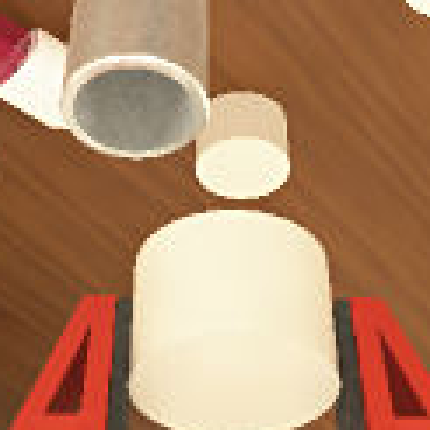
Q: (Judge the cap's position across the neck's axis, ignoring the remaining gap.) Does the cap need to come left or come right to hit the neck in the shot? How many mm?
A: Left, 11.0 mm
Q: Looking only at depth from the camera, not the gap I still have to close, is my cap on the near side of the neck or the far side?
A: It's on the far side.
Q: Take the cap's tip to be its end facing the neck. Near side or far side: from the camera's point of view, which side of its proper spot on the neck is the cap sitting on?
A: Far side
